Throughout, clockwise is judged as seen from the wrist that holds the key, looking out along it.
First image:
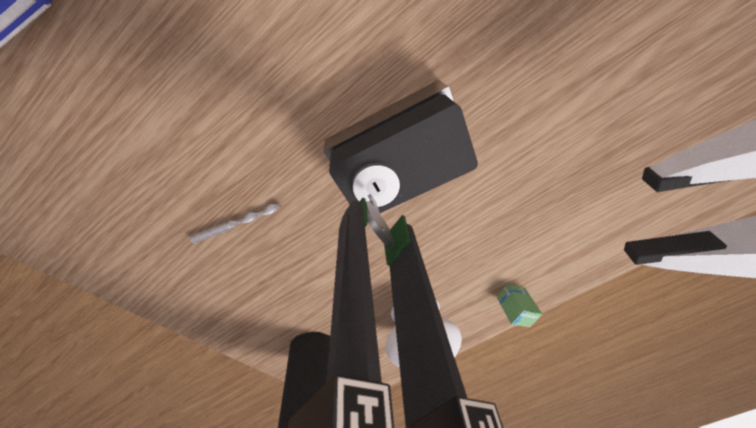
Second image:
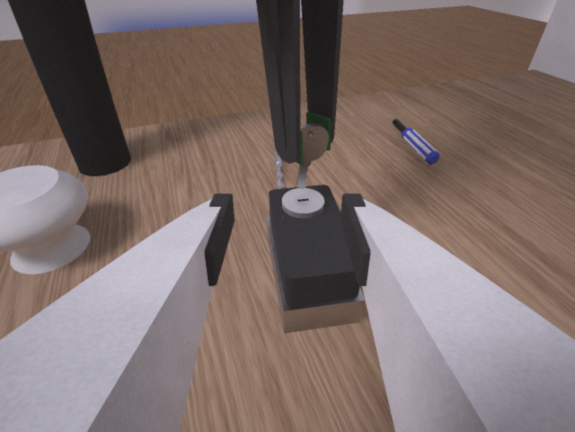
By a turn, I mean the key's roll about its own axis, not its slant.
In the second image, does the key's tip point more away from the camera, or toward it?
Away

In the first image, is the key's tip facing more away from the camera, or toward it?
Away

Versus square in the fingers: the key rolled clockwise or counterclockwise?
Clockwise

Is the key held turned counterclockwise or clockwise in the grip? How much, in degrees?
Clockwise, 26°
